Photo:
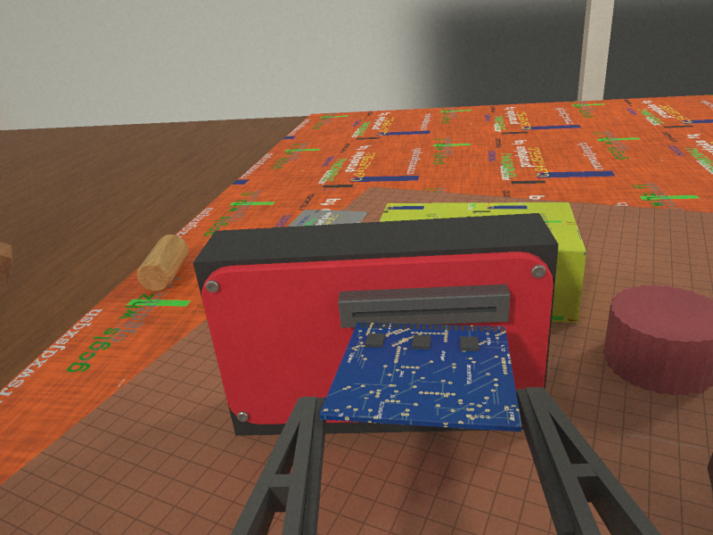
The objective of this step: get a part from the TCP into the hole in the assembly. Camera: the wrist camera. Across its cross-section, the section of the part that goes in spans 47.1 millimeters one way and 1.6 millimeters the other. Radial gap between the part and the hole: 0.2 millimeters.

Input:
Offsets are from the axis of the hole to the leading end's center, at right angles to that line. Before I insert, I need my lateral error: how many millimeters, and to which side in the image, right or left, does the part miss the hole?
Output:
1.5 mm, right

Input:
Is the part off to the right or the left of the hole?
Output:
It's off to the right.

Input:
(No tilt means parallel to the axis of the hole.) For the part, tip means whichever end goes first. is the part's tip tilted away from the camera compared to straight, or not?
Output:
yes

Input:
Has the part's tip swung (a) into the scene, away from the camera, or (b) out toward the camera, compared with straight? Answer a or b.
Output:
a

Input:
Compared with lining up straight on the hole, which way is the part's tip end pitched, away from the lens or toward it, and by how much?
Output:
Away from the lens, 9°

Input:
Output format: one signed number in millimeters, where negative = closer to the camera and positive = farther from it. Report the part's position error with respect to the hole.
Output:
1.4

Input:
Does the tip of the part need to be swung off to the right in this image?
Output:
No.

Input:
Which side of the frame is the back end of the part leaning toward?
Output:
Left
